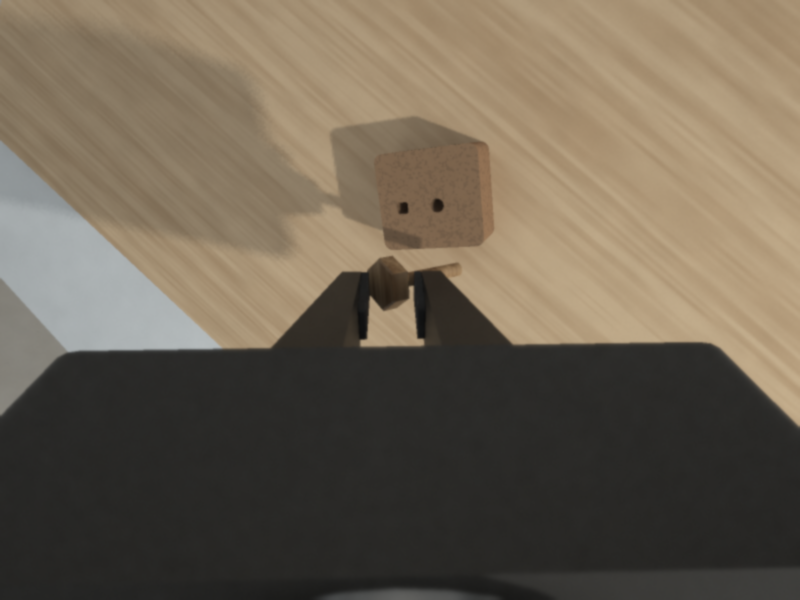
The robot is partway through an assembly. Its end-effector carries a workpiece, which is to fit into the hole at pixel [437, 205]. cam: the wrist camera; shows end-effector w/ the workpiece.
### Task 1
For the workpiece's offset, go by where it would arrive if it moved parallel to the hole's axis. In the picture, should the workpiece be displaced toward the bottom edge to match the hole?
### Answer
No

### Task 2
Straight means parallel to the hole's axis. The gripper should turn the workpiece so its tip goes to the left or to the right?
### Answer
So the tip goes to the left.

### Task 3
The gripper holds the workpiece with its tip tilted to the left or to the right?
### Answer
The tip is tilted to the right.

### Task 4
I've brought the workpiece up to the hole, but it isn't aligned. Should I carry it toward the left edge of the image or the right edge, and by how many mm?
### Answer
The left edge, 10.9 mm
